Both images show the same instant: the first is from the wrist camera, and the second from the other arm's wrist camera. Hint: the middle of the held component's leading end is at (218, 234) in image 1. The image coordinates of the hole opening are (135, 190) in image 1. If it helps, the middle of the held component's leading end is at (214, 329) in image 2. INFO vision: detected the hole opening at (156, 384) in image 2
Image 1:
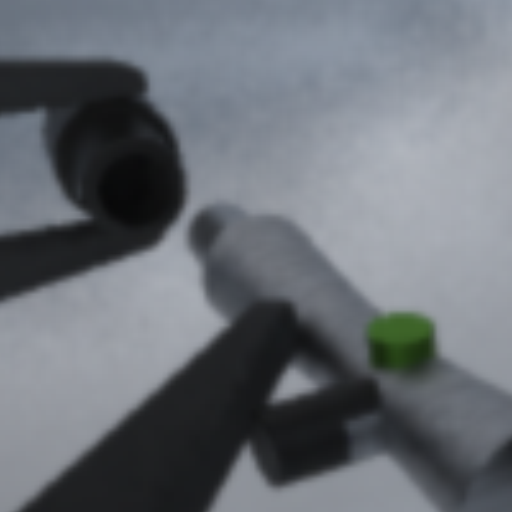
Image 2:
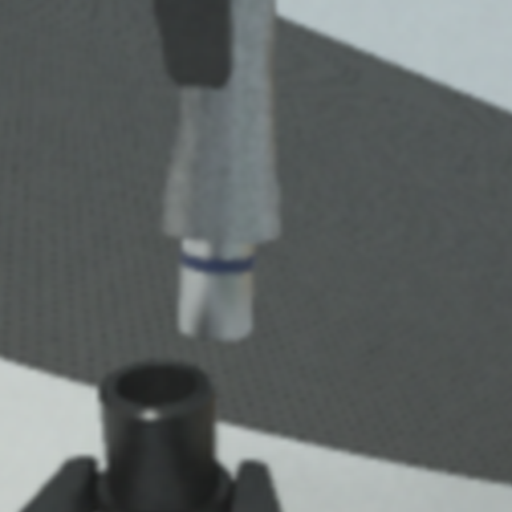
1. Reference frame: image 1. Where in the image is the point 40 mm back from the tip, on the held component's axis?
(435, 420)
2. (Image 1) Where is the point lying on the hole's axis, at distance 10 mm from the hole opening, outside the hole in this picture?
(155, 222)
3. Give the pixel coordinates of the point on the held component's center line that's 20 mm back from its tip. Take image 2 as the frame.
(225, 119)
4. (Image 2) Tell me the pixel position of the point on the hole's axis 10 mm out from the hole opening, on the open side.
(149, 283)
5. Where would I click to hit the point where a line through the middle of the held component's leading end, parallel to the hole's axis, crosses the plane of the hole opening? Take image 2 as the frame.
(215, 348)
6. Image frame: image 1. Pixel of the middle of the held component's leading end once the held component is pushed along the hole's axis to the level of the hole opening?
(213, 227)
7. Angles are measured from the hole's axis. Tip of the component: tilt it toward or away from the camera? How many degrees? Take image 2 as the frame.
Away, 8°
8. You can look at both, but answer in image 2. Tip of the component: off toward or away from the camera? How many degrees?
Toward, 8°
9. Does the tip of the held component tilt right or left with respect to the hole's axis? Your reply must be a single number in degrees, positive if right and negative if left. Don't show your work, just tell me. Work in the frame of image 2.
-5
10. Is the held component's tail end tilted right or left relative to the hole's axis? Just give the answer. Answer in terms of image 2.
Right
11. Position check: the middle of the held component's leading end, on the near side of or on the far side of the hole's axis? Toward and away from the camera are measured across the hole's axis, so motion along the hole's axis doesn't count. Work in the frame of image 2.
Far side
